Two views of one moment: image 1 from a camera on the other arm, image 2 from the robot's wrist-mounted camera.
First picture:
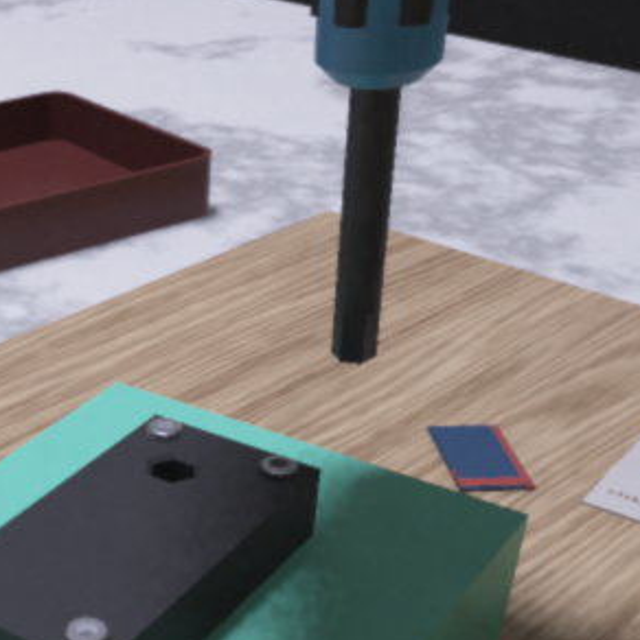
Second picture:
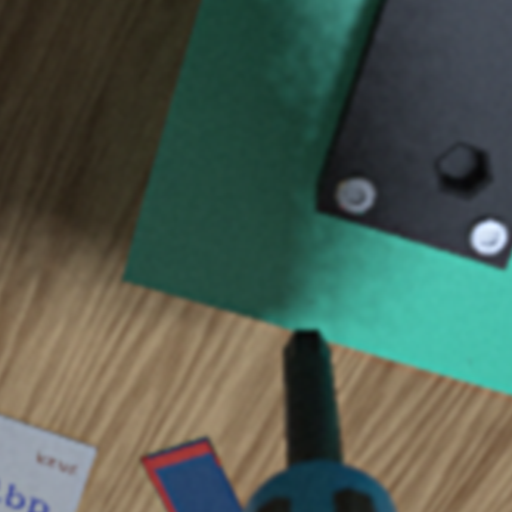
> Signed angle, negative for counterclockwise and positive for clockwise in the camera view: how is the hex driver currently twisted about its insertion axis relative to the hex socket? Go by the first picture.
-18°
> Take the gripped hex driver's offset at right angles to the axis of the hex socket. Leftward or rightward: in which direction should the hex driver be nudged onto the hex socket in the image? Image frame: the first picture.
Leftward
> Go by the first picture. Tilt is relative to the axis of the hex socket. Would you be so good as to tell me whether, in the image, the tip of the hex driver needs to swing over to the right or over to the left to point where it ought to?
It needs to swing 2° over to the left.
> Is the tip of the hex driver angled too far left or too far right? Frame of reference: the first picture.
Too far right
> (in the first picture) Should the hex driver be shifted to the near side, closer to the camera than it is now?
Yes
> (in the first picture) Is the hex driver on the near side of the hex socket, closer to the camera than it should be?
No
